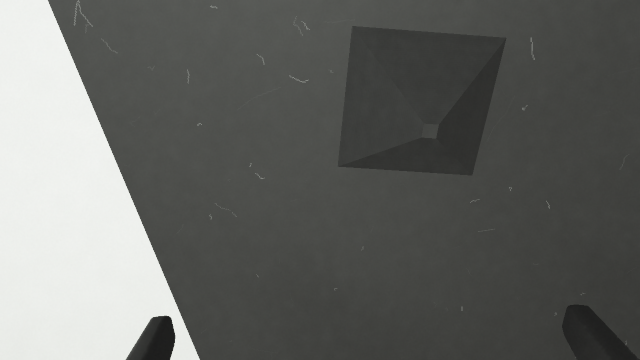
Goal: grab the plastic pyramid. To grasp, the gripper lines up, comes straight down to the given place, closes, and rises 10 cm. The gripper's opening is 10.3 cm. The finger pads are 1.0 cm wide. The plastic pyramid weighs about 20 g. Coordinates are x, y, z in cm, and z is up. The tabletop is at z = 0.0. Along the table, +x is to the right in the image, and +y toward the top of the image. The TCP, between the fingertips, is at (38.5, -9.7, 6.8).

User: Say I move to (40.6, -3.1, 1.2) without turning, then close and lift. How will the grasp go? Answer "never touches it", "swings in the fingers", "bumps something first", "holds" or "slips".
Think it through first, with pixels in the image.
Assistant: Open fingertips: (261, 30) and (601, 19)
Their height above the table: 1.2 cm
Way in: clear.
Between the pads: nothing. They close 0.9 cm short of it.
Answer: never touches it
